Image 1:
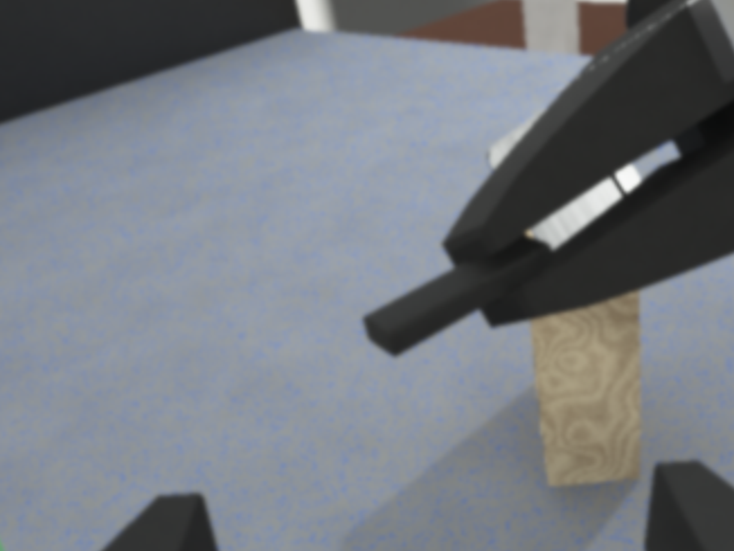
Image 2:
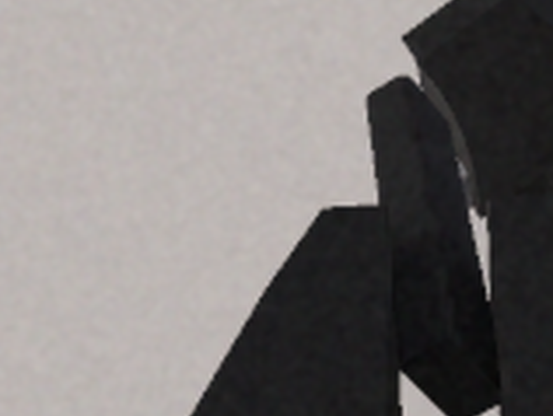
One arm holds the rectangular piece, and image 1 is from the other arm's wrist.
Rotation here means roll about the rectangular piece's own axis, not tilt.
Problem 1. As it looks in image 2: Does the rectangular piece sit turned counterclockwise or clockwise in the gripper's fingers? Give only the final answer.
Counterclockwise
